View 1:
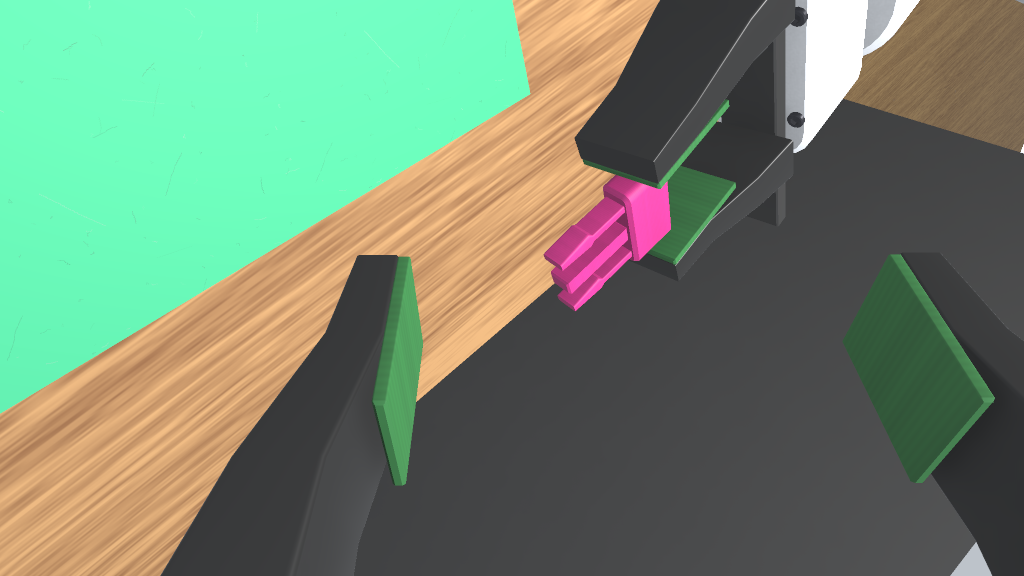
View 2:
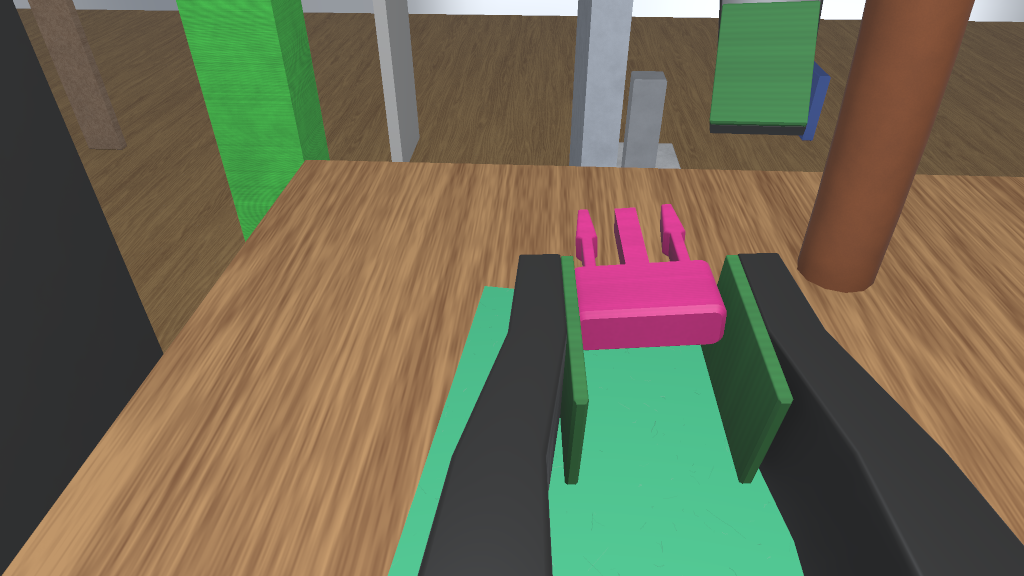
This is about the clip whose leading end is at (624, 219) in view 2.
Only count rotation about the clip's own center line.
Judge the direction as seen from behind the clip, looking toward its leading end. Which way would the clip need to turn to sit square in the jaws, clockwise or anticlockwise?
clockwise
